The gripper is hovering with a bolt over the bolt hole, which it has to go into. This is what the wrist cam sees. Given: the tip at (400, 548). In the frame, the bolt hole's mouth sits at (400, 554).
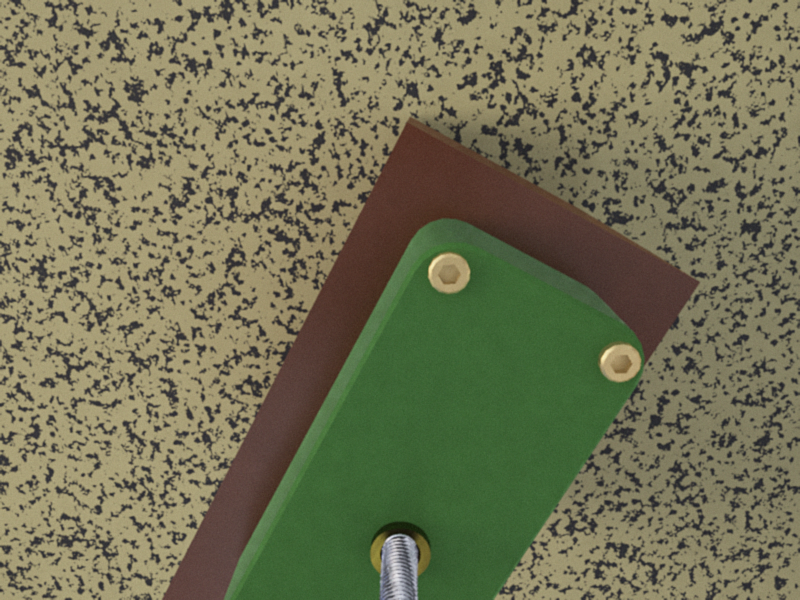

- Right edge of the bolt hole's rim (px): (420, 555)
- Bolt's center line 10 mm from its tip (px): (398, 586)
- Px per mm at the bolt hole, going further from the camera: 5.0
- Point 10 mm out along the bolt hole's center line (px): (399, 593)
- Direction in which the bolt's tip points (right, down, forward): [0.02, -0.26, 0.96]
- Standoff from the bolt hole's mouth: 1 mm
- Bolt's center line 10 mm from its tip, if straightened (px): (398, 586)
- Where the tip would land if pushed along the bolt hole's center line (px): (400, 543)
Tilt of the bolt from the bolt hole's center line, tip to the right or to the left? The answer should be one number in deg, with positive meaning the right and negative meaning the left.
0
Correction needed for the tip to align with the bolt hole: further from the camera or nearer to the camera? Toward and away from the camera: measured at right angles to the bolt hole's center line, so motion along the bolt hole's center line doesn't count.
Further
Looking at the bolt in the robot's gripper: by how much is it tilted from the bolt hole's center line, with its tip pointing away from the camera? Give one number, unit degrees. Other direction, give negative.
0
